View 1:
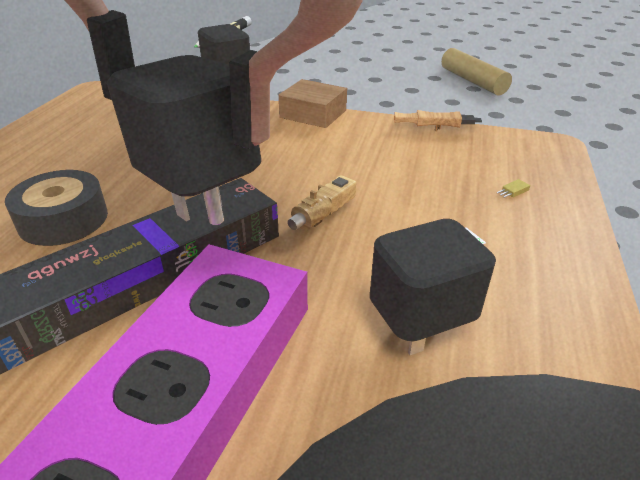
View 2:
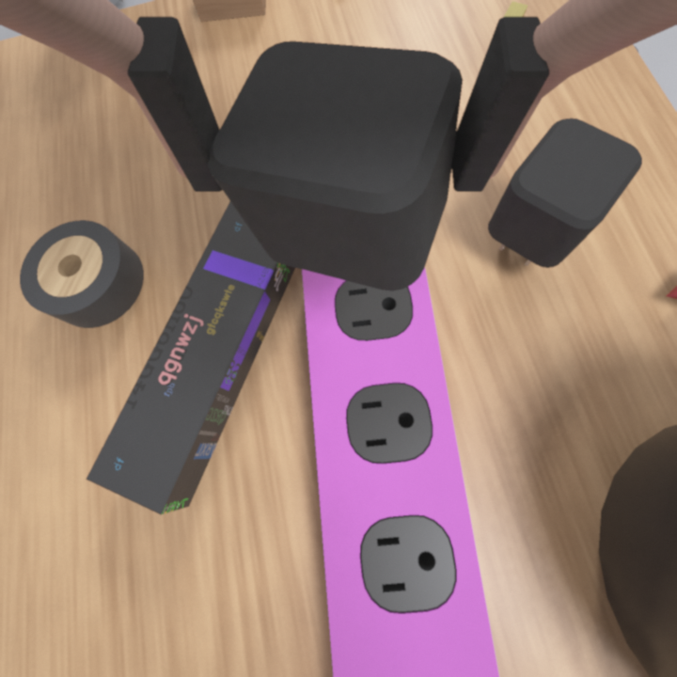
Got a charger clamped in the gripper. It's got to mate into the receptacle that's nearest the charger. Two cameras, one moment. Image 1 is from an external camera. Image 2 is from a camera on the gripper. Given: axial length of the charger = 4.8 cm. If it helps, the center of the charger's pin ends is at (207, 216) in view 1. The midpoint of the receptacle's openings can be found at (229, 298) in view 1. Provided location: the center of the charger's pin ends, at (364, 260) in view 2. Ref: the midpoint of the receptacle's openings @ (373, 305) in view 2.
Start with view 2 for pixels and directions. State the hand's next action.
Tilt the charger's rear end 6° right, pivoting on its tip. Twist it 26° counterclockwise, as seen from its rear end. Shift the charger 3 mm right and 2 mm away from the camera. Then push it straight in.
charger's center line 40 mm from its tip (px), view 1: (181, 99)
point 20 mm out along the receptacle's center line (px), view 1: (223, 258)
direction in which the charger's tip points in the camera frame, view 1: [0.07, 0.83, 0.55]
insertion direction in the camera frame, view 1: [-0.01, 0.79, 0.61]
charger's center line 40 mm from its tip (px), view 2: (337, 148)
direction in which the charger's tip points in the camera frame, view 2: [0.18, 0.31, 0.93]
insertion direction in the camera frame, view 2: [0.08, 0.28, 0.96]
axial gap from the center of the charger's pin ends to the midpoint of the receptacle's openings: 39 mm
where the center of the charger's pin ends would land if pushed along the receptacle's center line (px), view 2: (366, 310)
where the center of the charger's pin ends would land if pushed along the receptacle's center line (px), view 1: (221, 299)
